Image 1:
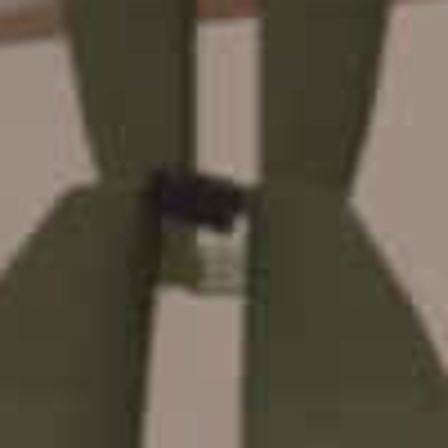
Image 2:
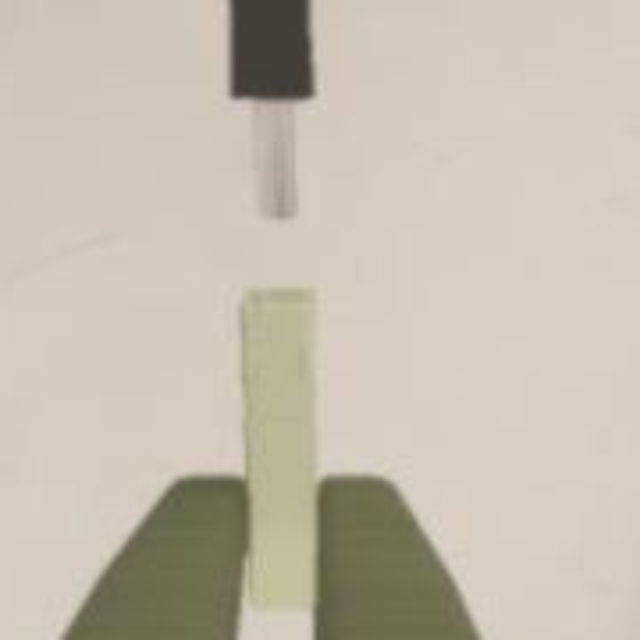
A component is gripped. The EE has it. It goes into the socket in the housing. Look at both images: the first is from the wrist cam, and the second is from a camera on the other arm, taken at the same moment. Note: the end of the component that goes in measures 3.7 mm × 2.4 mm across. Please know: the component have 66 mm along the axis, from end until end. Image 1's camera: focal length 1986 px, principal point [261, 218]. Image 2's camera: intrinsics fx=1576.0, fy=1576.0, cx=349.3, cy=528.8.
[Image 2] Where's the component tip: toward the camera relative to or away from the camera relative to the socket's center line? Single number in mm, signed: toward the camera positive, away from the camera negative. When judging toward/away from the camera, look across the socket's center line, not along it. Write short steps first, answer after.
Tip at [276, 216], socket at [278, 295]
Gap along the axis ≈ 9.8 mm
Pushed straight in, it lands at [279, 322]
Its miss has a component of 27.4 px toward the camera
Scale that way ≈ 3.4 px/mm
Offset = 27.4 / 3.4 = 8.1 mm
Answer: 8.1
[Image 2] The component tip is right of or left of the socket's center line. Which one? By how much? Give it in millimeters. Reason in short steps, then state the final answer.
Tip at [276, 216], socket at [278, 295]
Gap along the axis ≈ 9.8 mm
Pushed straight in, it lands at [279, 322]
Its miss has a component of 0.0 px right
Scale that way ≈ 10.75 px/mm
Offset = 0.0 / 10.75 = 0.0 mm
Answer: 0.0 mm
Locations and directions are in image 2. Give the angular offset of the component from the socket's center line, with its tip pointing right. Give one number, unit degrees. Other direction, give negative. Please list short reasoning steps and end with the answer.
Tip at [276, 216]
10 mm back along its center line: [273, 100]
If it were straight, that would be at [274, 101]
The difference has a component of 1.3 px left
At about 11.72 px/mm, that's 1.3 / 11.72 = 0.1 mm
Its back end leans asin(0.1 / 10) = 1° that way, so its tip points right
Answer: 1
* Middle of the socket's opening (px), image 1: [220, 268]
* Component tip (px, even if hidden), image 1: [213, 188]
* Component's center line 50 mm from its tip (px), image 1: [196, 198]
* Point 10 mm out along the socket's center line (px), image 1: [217, 269]
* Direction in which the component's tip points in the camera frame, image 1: [0.00, -0.03, 1.00]
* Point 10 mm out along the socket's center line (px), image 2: [276, 191]
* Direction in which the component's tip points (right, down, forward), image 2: [0.01, 0.91, 0.41]
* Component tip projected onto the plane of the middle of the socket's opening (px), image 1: [216, 191]
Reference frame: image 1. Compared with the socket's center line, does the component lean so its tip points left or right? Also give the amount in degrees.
Left, 1°
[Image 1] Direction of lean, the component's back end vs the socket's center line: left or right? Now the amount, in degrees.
Right, 1°
